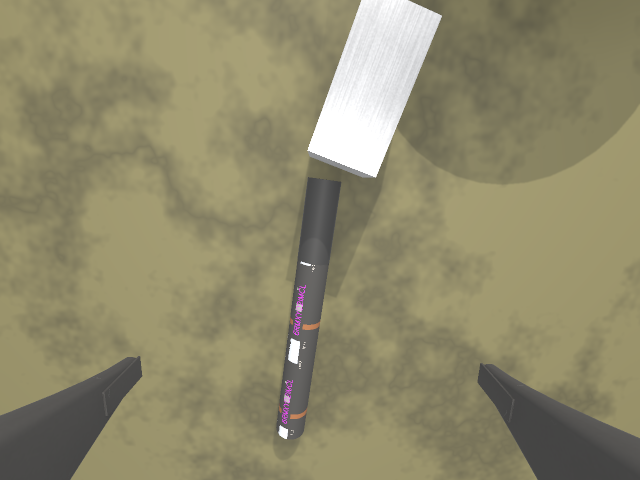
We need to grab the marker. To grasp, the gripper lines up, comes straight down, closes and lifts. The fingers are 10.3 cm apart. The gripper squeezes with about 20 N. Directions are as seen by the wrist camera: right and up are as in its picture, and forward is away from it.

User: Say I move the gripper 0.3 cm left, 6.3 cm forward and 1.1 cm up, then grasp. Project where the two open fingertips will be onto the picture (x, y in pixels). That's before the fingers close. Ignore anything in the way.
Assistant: [210, 293] and [408, 298]

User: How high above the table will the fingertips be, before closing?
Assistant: 0.7 cm

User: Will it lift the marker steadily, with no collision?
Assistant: Yes.
